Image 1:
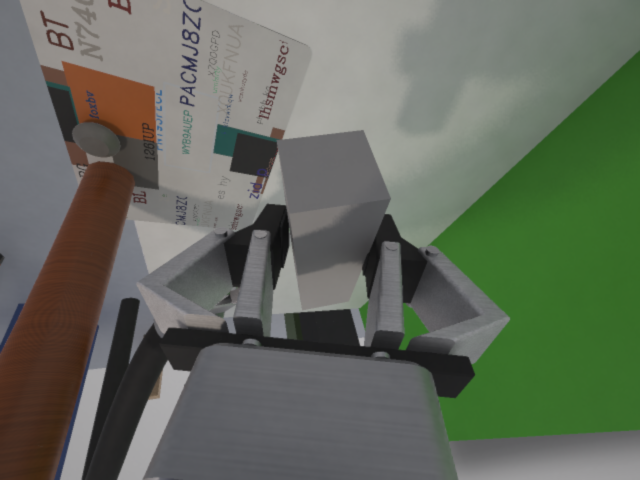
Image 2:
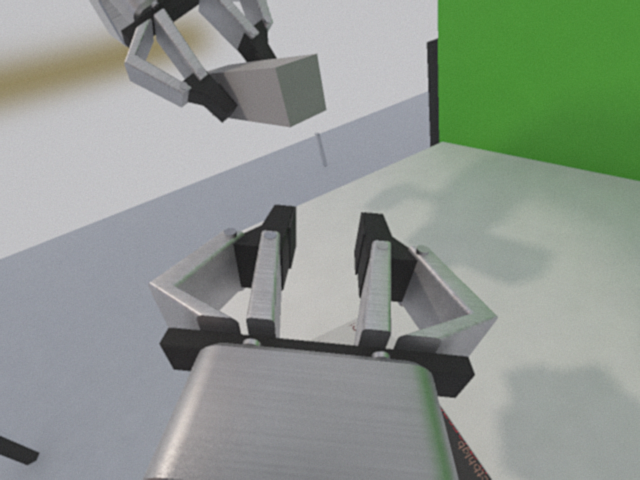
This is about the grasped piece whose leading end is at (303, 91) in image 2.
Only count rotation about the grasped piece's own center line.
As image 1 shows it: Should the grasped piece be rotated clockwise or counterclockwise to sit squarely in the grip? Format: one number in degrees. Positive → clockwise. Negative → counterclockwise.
16
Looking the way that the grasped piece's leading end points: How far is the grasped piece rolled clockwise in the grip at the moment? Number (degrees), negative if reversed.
-16
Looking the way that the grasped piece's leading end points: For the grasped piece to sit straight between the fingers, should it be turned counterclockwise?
no
